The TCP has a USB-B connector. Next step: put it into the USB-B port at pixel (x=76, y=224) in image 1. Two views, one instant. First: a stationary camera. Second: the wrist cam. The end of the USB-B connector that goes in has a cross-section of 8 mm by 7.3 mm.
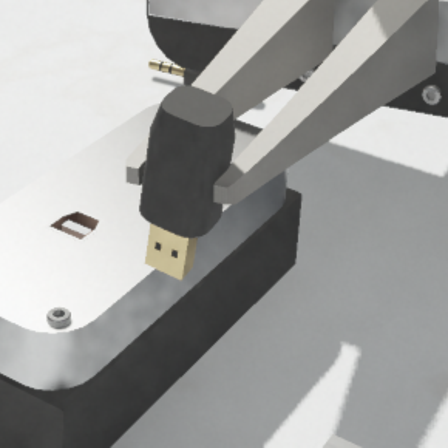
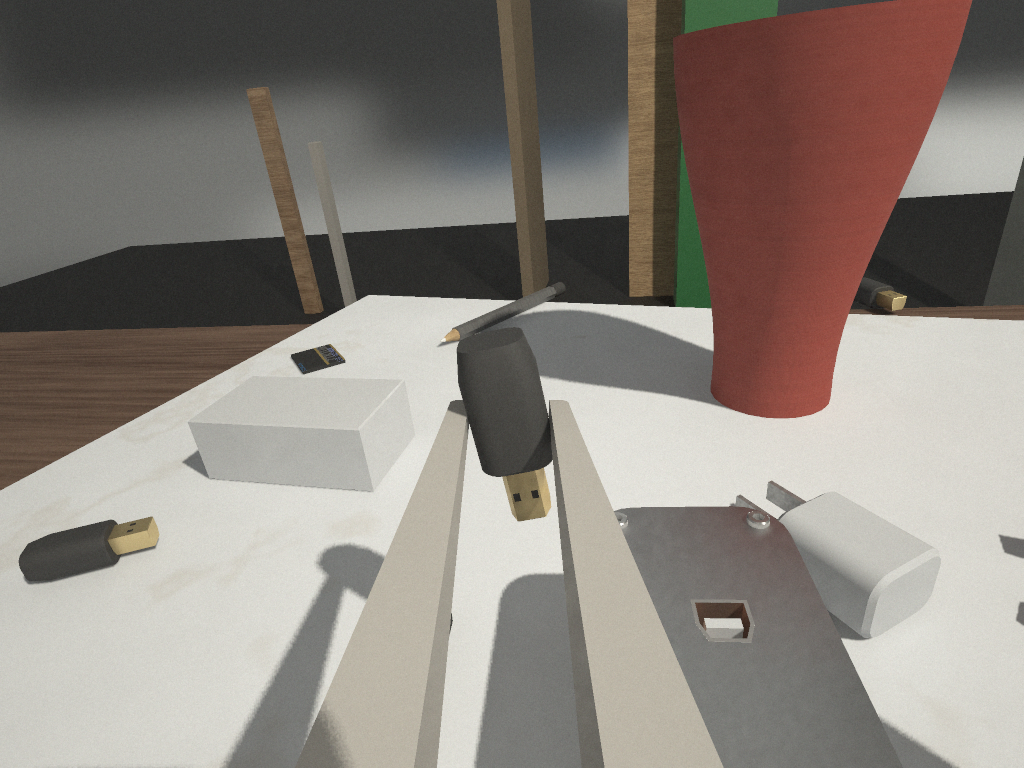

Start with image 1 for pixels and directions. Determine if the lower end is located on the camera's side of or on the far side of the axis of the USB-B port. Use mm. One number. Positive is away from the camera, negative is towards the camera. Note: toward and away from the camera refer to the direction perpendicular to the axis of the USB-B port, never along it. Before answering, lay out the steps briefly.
Image 1: lower end at (172, 262), USB-B port at (76, 224)
Image 2: lower end at (531, 509), USB-B port at (723, 620)
Let g be the gap along the axis, d the offset away from image 1's camera, and s the offset to the right in image 1
s ≈ 19.3 mm
In image 1 it looks -7.5 mm out along the axis: 0.83 g + 0.56 d - 0.02 s = -7.5
In image 2 it looks 12.9 mm out along the axis: 0.68 g - 0.45 d - 0.57 s = 12.9
Solving: g = 13.5 mm, d = -32.7 mm
Answer: -32.7

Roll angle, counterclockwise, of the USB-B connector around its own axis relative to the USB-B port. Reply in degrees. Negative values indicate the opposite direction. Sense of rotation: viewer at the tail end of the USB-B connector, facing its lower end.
6

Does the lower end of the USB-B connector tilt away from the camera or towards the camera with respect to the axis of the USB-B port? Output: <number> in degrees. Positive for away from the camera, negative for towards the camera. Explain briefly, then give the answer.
If it were straight, the USB-B connector would be seen about 54° from end-on
It's seen about 48° from end-on
Its tail end leans 54 - 48 = 6° towards the camera, so its lower end points away from the camera
Answer: 6

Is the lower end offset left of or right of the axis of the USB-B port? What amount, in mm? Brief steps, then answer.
Lower end at (172, 262), USB-B port at (76, 224)
Gap along the axis ≈ 13.6 mm
Pushed straight in, it lands at (169, 319)
Its miss has a component of 95.2 px right
Scale that way ≈ 4.94 px/mm
Offset = 95.2 / 4.94 = 19.3 mm
Answer: right, 19.3 mm
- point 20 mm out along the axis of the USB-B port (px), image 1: (77, 144)
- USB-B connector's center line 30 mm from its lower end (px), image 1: (192, 135)
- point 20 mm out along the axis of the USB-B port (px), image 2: (731, 532)
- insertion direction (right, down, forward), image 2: [0.10, 0.89, 0.44]
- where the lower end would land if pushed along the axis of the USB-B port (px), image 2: (536, 560)

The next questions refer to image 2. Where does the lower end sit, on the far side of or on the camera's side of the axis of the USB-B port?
far side

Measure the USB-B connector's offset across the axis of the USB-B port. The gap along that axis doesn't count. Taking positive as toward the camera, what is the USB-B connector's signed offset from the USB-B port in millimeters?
-12.9 mm
